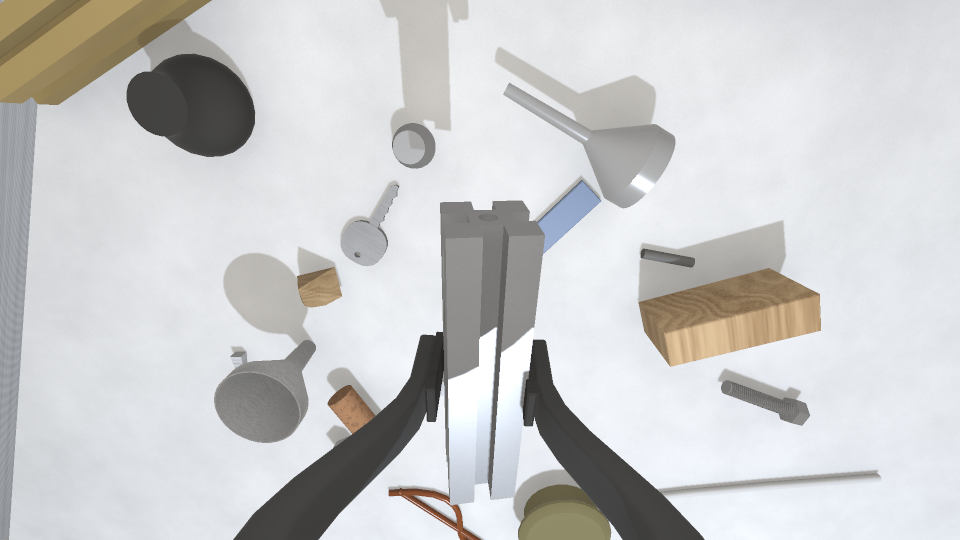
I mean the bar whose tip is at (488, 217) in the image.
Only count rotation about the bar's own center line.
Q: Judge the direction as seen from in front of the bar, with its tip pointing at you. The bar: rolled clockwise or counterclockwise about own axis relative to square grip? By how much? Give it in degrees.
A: 10 deg counterclockwise

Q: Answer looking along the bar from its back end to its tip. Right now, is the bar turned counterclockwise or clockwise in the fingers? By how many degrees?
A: 10 deg clockwise
